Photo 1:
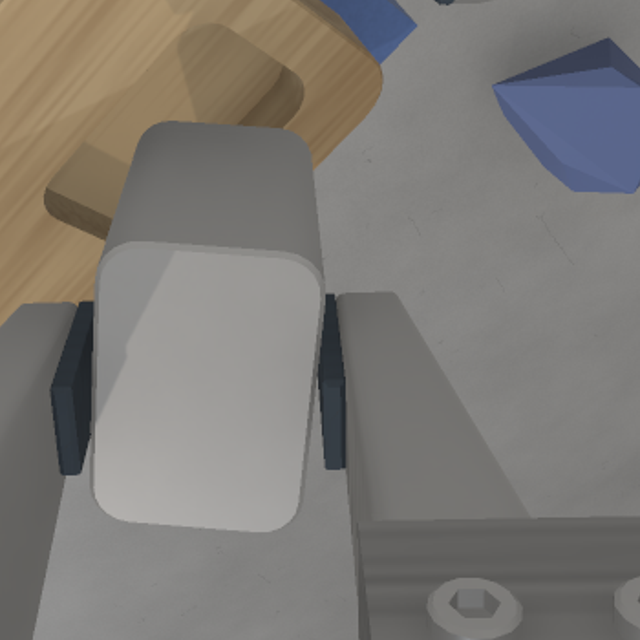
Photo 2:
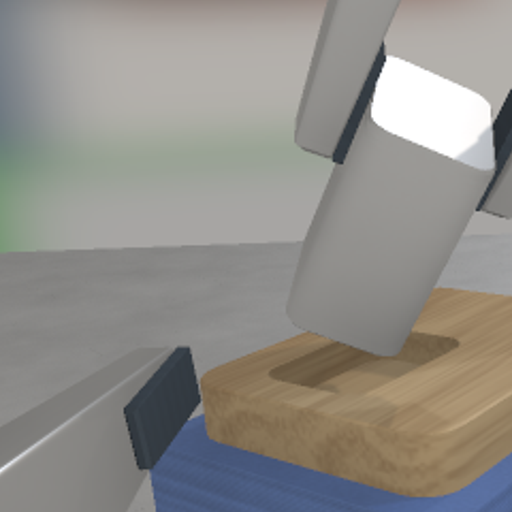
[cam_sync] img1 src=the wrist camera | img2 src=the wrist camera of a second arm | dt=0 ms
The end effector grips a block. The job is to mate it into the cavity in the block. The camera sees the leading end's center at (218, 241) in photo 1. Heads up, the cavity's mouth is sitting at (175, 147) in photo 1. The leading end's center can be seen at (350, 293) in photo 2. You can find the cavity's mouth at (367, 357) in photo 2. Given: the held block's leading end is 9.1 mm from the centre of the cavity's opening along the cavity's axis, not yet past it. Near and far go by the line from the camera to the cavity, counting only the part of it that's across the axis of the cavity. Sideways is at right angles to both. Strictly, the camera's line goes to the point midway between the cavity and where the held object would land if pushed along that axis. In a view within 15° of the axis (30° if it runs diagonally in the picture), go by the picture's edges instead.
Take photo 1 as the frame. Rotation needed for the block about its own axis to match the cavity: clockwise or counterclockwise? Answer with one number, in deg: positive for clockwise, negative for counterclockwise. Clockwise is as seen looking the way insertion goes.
38
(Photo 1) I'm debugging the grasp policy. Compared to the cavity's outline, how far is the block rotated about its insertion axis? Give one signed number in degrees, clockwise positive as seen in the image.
-38°
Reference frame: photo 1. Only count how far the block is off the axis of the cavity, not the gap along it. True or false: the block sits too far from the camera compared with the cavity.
True
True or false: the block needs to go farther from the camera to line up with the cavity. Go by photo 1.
False
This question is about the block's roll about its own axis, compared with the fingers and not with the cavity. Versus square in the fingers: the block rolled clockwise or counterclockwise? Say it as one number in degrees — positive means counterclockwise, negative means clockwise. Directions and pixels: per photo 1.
-7
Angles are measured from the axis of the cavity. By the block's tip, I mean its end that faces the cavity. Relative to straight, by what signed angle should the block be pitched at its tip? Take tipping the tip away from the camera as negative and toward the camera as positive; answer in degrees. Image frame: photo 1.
+31°
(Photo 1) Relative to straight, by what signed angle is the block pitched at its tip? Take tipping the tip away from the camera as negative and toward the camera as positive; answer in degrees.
-31°
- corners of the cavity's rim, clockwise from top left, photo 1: (200, 8), (319, 89), (154, 263), (27, 206)
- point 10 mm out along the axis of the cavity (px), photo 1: (208, 203)
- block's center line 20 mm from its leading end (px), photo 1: (210, 317)
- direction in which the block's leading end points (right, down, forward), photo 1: [0.06, -0.40, 0.92]
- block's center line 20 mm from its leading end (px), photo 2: (394, 197)
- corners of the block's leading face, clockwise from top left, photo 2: (308, 232), (405, 268), (396, 362), (284, 323)
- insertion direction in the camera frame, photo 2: [0.04, 0.96, 0.29]
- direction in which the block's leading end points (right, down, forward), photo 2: [-0.43, 0.73, 0.53]
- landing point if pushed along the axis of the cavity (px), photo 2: (354, 344)
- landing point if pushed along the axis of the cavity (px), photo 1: (189, 191)
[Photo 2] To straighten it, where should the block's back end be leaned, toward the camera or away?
It should be leaned away from the camera.
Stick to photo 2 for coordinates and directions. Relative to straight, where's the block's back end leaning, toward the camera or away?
It's leaning toward the camera.
